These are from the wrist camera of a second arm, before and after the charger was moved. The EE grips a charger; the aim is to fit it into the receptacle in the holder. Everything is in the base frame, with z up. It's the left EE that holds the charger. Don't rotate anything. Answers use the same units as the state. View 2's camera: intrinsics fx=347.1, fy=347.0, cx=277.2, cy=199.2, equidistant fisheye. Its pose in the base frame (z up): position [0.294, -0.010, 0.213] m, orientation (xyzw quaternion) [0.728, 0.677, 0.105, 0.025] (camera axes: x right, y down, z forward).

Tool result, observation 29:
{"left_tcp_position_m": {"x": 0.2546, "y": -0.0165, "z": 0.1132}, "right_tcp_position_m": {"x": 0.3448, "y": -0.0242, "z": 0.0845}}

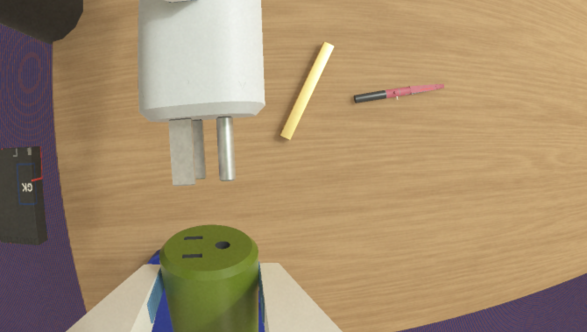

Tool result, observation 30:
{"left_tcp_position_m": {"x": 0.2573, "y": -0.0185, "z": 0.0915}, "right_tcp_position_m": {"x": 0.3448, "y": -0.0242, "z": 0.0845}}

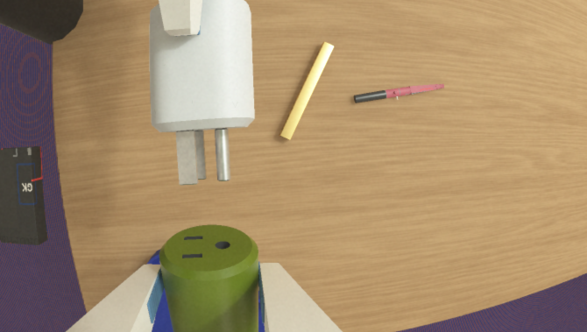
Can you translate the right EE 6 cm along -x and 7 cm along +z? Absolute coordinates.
{"x": 0.2848, "y": -0.0242, "z": 0.1545}
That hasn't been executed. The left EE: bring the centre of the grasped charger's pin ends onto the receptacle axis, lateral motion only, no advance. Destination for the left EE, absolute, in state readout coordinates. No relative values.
{"x": 0.2584, "y": -0.0199, "z": 0.0963}
